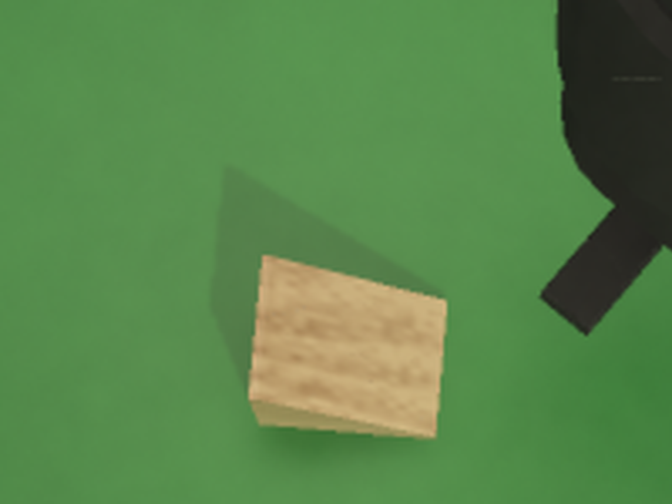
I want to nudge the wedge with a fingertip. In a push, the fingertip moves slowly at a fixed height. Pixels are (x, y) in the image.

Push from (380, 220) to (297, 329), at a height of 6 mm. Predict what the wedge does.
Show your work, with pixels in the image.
In the image, it goes mostly down.
The center of mass is at (327, 352). Projected to the push's height, it's at (328, 356).
The push's line passes left of the center of mass.
Pushing down, left of the center of mass, turns it counterclockwise.
Answer: It slides, and turns counterclockwise by about 35° (seen from above).
